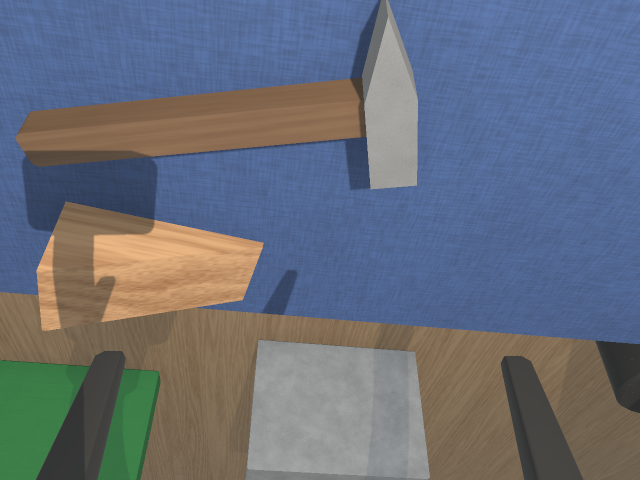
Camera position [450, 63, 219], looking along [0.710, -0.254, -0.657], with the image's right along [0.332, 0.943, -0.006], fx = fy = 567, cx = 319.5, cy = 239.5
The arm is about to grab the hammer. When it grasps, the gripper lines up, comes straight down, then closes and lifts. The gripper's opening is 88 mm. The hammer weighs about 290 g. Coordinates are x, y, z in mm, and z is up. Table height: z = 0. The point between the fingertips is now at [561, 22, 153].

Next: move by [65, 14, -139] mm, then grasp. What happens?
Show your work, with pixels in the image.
Open fingertips: [298, 153] and [485, 155]
Their height above the table: 14 mm
Way in: clear.
The fingers overlap it by 8 mm from their tips.
Width at the pads: 22 mm
Once gripped, the pads press on it about 5° from head-on.
Weight: about 290 g
Center of mass: [367, 115], 24 mm horizontally from the middle of where it's gripped
The pads can hold that.
Answer: It's held firmly, and lifts cleanly.
